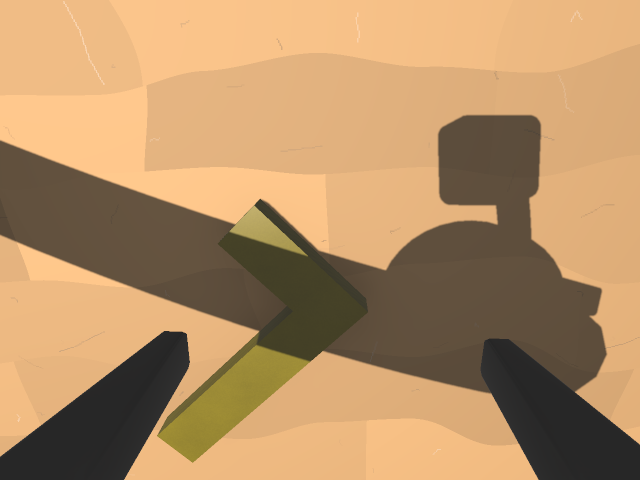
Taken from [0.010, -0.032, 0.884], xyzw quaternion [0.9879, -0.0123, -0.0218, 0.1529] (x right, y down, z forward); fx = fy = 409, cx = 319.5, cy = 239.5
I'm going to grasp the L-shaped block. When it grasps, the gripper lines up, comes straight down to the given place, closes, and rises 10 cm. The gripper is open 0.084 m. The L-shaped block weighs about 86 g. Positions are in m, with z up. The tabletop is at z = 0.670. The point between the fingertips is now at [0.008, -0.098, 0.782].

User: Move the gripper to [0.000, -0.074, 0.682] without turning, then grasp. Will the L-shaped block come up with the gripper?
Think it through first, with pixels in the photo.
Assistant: Open fingertips: [236, 198] and [404, 199]
Their height above the table: 0.012 m
Way in: clear.
The fingers overlap it by 0.004 m from their tips.
They only catch its edge, so the first finger pushes it aside.
Answer: No.
